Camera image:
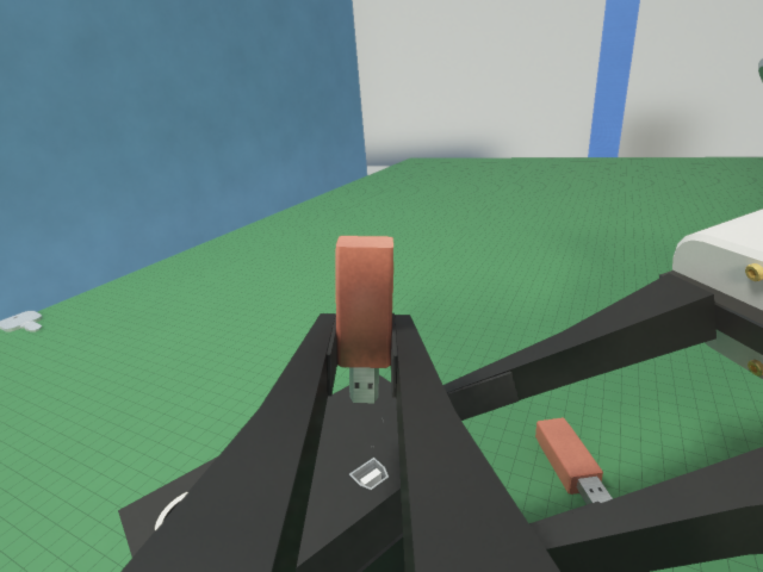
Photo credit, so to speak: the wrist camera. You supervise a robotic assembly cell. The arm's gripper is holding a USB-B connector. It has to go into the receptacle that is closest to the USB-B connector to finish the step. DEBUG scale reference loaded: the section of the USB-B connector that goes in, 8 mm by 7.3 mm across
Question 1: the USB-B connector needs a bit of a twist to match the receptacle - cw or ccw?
ccw
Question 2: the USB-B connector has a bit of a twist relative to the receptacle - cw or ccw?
cw
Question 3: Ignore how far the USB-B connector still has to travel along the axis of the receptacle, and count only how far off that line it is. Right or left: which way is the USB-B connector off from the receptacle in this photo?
It's off to the right.
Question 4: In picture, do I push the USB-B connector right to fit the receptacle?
No
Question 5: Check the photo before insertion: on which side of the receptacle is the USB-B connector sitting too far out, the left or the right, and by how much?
The right, 1 mm
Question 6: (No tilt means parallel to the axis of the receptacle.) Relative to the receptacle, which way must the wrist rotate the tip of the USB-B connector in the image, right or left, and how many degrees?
Right, 6 degrees
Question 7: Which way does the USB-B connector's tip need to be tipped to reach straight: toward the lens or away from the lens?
Away from the lens, by 3°.
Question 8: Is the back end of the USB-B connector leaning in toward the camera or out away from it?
away
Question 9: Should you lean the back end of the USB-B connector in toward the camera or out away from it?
toward
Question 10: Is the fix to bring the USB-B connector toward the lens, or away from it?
Away from the lens, 1 mm.
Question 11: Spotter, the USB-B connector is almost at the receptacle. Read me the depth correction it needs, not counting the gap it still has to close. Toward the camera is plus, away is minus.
-1 mm
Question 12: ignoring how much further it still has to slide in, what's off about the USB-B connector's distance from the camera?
it's too close
